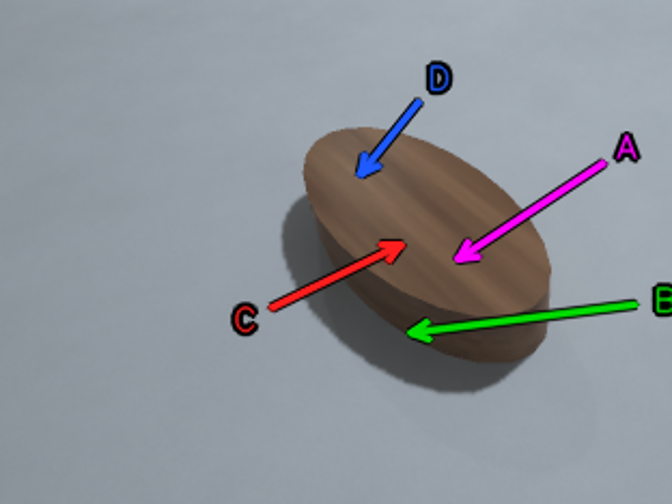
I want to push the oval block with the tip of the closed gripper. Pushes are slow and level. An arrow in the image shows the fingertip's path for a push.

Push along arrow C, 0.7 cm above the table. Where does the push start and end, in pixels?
From [272, 307] to [400, 245]

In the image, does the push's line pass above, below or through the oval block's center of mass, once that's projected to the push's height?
Through it

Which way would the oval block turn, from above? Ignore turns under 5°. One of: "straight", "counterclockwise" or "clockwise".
straight
